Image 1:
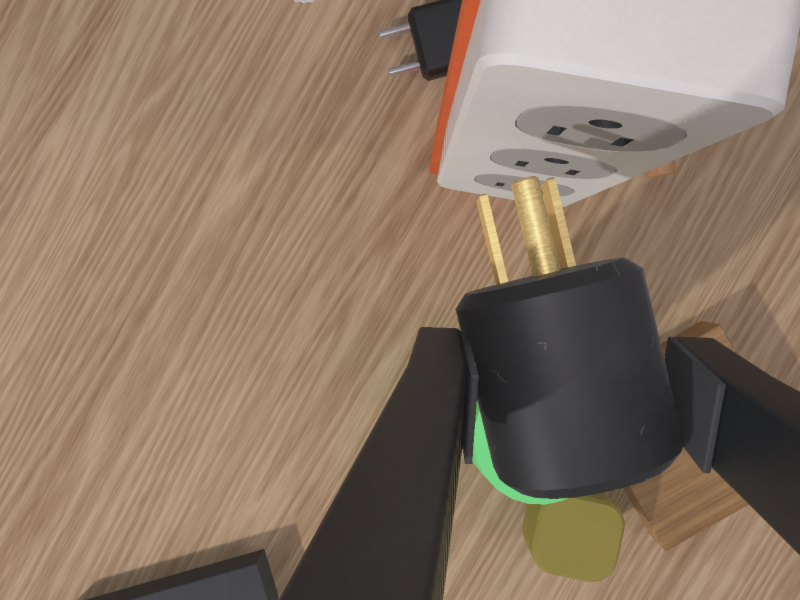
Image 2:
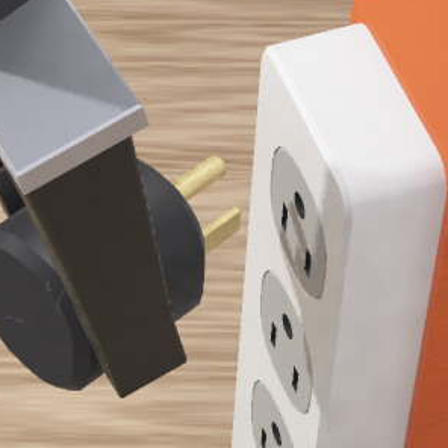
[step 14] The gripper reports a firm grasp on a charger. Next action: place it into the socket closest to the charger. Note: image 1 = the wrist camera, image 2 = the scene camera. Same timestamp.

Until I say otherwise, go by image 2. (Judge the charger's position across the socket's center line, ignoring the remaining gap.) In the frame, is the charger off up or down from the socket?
up
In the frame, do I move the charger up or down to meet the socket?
down
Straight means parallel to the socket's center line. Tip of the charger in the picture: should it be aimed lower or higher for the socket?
lower
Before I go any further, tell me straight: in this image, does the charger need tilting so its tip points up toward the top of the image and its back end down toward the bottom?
No
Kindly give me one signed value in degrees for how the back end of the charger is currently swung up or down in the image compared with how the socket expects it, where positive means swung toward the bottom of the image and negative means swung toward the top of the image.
+18°
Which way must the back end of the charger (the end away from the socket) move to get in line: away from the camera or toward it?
Away from the camera
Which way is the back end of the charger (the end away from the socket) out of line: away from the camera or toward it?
Toward it
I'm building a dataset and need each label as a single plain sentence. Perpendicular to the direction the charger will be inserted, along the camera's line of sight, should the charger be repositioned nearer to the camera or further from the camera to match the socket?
It should be repositioned nearer to the camera.
